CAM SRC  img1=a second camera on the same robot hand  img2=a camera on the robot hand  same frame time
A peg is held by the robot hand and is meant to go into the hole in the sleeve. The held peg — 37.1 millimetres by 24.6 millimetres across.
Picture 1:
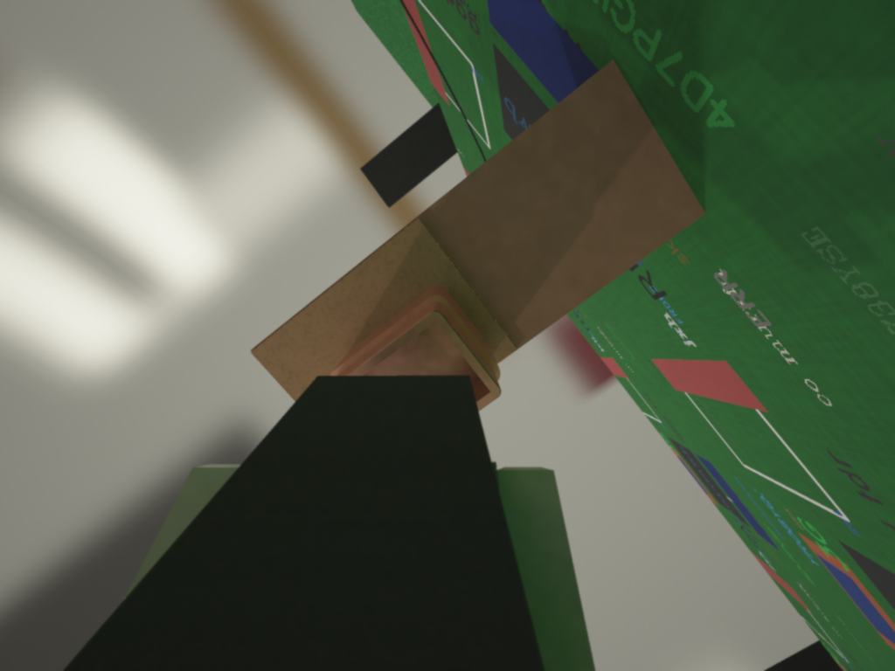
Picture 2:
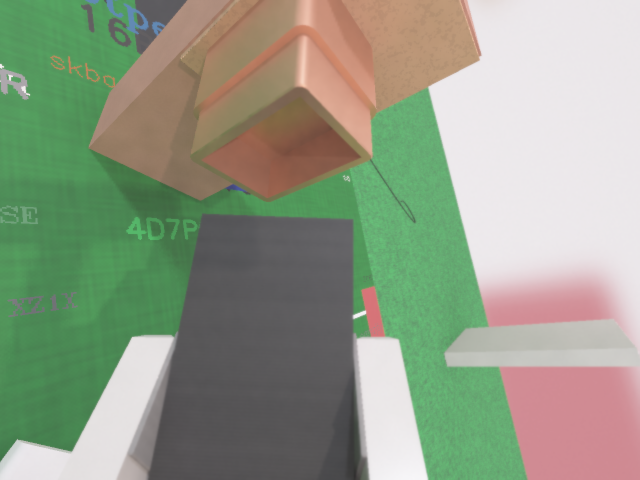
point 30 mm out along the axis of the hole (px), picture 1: [402, 441]

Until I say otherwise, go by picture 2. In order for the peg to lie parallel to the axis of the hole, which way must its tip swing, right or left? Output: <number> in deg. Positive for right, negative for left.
-0.9
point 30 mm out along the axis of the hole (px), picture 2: [272, 250]
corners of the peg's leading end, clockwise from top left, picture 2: [202, 213], [353, 219], [345, 253], [228, 249]
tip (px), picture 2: [282, 236]

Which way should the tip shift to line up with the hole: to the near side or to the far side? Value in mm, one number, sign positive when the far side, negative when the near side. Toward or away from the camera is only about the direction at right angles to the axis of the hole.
-2

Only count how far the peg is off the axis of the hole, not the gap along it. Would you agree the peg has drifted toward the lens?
No
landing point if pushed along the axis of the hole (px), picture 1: [403, 388]
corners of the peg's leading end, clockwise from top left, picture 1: [317, 375], [469, 375], [467, 466], [323, 467]
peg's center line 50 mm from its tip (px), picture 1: [362, 572]
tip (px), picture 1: [395, 422]
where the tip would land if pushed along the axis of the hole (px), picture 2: [288, 163]
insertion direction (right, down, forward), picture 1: [-0.01, -0.23, 0.97]
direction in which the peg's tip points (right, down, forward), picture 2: [0.04, -0.92, 0.38]

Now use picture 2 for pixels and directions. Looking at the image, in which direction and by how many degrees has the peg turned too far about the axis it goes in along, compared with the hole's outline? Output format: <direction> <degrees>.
clockwise 37.8

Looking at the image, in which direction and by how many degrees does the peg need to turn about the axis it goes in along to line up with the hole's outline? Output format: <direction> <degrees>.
counterclockwise 37.8
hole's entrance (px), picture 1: [411, 395]
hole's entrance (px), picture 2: [280, 158]

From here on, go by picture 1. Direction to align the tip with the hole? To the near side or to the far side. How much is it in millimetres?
far side, 2 mm

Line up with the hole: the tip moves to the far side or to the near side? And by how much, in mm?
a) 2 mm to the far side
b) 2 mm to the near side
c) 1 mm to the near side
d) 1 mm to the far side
a
